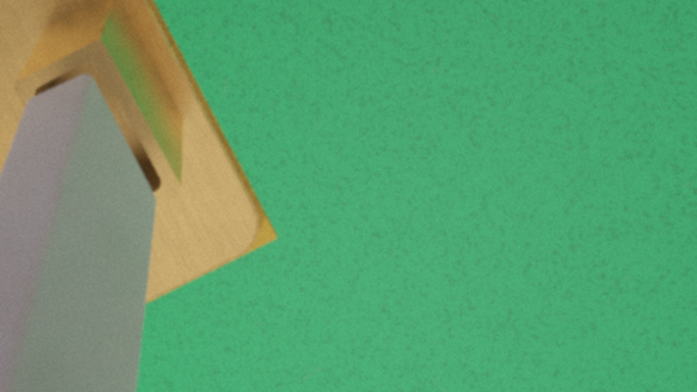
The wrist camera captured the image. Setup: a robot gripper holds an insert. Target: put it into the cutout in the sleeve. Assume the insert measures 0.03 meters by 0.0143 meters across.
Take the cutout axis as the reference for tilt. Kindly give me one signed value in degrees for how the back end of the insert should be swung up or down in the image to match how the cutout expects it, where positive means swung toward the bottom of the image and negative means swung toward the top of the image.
-6°

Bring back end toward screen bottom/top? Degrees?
Toward screen top, 6°

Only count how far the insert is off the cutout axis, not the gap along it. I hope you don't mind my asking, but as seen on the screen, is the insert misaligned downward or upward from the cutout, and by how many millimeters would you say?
Upward, 2.6 mm

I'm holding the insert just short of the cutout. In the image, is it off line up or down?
up

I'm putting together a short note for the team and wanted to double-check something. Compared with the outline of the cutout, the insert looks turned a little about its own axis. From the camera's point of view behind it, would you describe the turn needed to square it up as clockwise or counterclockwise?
Counterclockwise

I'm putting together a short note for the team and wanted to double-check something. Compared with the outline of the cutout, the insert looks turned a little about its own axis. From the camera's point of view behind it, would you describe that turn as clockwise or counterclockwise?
Clockwise

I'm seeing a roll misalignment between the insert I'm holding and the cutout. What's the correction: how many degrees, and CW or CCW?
2° CCW
